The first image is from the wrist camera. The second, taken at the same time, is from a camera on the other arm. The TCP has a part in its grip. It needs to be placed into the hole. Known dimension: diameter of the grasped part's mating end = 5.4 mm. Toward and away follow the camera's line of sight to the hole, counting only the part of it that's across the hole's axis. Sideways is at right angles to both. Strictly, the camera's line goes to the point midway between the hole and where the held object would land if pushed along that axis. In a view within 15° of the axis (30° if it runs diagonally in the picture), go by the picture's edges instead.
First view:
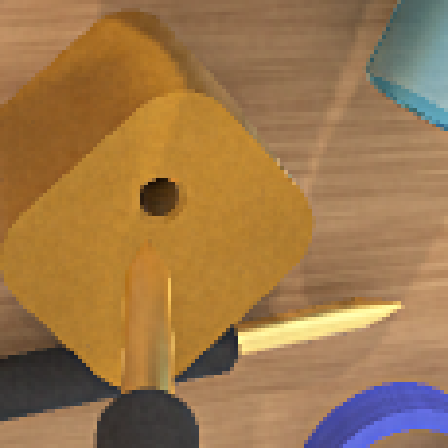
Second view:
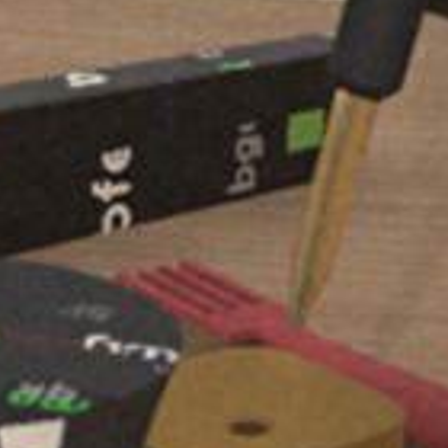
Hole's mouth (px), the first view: (161, 200)
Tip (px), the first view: (147, 242)
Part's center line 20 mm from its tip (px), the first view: (147, 344)
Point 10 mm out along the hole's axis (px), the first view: (178, 237)
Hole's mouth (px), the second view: (247, 425)
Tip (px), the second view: (293, 328)
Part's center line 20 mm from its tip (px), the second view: (334, 182)
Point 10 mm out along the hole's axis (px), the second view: (250, 355)
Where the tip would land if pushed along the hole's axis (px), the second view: (287, 434)
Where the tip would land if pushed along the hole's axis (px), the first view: (123, 186)
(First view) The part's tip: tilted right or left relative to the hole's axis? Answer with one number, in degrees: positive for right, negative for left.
11.6
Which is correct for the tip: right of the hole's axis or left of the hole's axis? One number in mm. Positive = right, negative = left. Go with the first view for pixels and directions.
-4
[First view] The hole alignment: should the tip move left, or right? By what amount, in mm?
4 mm right
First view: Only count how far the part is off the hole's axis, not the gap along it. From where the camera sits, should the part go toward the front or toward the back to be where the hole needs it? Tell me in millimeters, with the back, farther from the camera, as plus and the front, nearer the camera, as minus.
+4 mm
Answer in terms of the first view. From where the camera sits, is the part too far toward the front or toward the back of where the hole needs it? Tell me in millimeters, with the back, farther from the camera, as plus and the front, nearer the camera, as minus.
-4 mm
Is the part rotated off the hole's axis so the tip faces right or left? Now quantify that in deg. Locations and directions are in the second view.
12.4° left
